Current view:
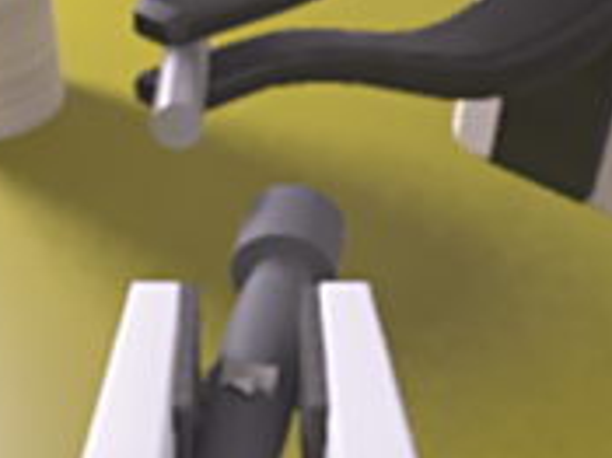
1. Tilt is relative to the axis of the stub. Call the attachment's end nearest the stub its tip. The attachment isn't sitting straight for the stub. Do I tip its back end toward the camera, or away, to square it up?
Toward
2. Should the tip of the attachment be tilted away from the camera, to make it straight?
Yes
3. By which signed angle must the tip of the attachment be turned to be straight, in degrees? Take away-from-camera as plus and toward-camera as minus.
+5.2°
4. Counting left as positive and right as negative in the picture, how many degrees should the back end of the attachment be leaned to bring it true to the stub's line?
-10.0°
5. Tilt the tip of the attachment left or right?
Left
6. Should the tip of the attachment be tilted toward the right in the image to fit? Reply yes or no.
no
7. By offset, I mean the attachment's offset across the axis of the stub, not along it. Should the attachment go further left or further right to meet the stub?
left
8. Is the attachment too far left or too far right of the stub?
right
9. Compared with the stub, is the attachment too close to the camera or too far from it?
Too far
